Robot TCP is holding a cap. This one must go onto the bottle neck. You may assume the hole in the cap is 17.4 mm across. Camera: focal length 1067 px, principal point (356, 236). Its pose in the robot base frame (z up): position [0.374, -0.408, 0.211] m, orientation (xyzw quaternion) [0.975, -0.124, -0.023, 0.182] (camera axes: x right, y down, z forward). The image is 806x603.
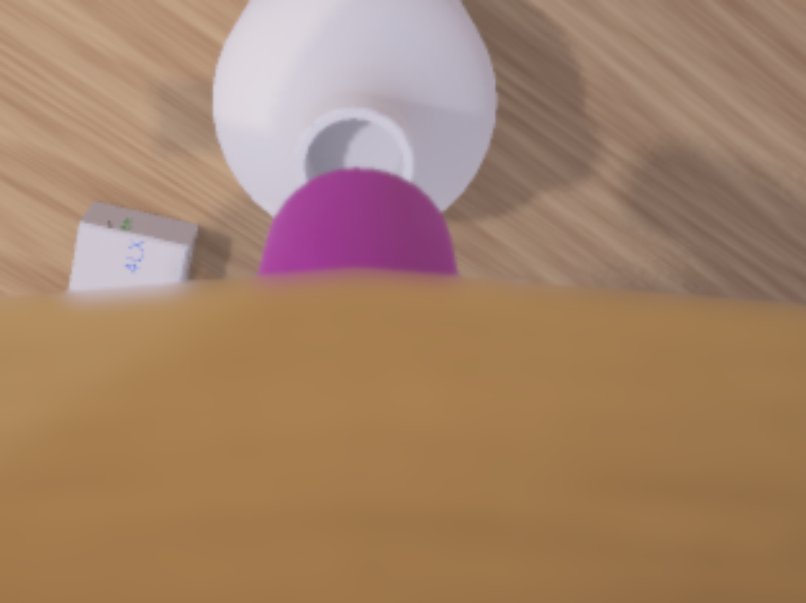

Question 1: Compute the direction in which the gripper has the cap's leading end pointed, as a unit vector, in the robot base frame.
[0.01, -0.02, -1.00]
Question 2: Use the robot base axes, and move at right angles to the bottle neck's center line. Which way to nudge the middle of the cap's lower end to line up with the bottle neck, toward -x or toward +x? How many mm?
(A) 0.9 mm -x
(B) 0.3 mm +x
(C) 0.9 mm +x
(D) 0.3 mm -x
A
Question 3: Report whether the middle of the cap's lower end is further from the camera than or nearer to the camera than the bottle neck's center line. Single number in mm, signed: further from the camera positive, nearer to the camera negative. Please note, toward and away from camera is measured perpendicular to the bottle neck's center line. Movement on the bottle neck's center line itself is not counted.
-1.0
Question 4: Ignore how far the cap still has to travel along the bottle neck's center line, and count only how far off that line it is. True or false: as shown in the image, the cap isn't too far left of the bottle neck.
True
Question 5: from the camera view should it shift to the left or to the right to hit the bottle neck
to the left
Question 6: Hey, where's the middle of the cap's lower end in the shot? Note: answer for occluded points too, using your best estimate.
(359, 256)
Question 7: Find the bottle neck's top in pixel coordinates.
(354, 166)
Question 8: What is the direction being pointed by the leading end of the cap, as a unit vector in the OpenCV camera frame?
[0.01, -0.35, 0.94]
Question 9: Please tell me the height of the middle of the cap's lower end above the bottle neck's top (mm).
35.4
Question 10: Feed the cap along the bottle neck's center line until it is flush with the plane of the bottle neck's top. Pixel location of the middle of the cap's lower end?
(358, 160)
